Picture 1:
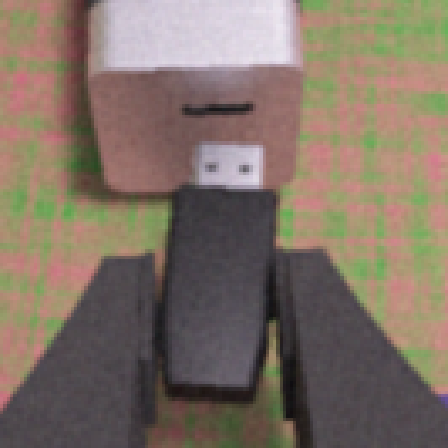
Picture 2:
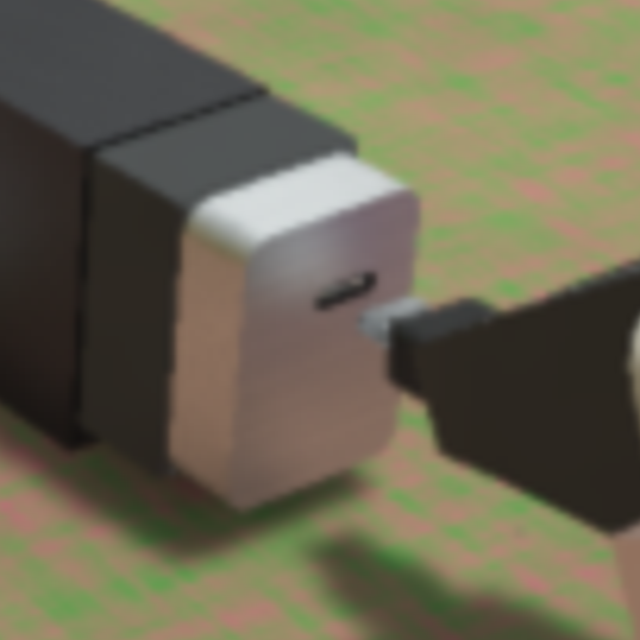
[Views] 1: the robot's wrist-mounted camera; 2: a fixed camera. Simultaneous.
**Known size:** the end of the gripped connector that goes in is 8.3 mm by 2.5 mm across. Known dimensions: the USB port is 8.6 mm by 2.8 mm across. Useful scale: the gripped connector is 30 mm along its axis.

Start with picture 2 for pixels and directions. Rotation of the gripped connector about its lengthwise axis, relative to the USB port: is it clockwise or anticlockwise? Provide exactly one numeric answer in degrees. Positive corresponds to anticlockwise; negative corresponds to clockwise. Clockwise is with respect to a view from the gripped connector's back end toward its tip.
0

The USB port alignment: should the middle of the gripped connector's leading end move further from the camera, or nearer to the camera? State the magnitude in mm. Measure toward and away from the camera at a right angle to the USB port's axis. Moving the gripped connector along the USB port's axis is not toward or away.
Nearer, 1.5 mm

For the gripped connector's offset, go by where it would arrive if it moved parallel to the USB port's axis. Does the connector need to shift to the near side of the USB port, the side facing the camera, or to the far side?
near

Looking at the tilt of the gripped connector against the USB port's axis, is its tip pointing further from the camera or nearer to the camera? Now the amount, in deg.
Further, 8 deg

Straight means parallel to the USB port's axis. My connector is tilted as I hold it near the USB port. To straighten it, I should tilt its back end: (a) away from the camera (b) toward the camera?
a
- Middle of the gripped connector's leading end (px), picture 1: x=230, y=149
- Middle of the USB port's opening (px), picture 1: x=217, y=109
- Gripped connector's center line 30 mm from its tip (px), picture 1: x=209, y=390
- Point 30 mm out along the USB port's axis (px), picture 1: x=227, y=352
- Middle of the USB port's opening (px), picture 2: x=346, y=290
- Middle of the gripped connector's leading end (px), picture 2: x=387, y=313
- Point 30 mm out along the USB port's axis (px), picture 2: x=559, y=415
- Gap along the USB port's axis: 4.9 mm
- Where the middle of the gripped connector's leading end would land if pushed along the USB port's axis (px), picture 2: x=354, y=294
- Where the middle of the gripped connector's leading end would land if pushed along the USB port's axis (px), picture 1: x=228, y=112
